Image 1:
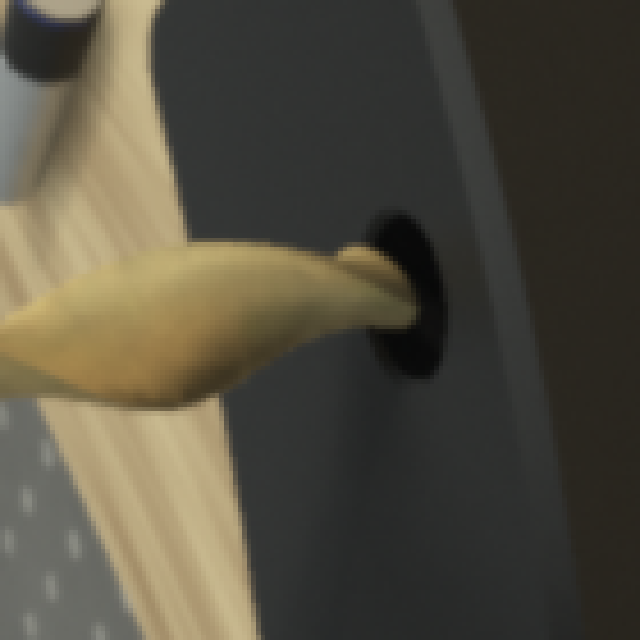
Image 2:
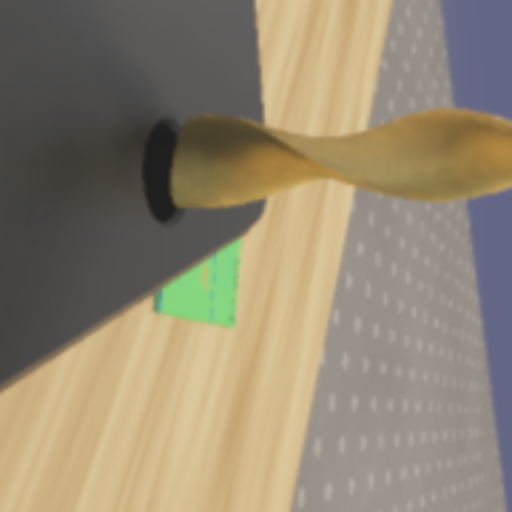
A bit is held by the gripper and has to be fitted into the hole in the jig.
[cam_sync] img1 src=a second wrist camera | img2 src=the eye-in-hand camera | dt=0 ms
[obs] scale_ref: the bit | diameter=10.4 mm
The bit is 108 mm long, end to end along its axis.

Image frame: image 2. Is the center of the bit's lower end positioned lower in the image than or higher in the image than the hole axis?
higher
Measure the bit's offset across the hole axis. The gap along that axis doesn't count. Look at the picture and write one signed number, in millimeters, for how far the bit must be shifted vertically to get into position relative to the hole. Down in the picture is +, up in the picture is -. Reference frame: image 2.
+1.1 mm
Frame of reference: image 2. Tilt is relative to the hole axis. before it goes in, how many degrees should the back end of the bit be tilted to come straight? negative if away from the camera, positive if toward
-2°
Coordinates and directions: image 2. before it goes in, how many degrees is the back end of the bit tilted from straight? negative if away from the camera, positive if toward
+2°
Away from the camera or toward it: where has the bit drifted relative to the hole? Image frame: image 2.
Away from it
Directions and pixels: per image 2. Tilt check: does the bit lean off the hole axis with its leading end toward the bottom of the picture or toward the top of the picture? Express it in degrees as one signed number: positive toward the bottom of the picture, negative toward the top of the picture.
-1
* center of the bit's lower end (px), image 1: (377, 286)
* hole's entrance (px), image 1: (401, 299)
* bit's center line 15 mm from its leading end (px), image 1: (187, 325)
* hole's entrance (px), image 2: (168, 172)
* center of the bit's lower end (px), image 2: (183, 161)
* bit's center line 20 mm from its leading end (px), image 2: (364, 156)
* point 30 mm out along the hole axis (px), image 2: (443, 159)
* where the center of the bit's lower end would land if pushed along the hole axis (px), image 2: (172, 162)
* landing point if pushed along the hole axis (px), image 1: (391, 283)
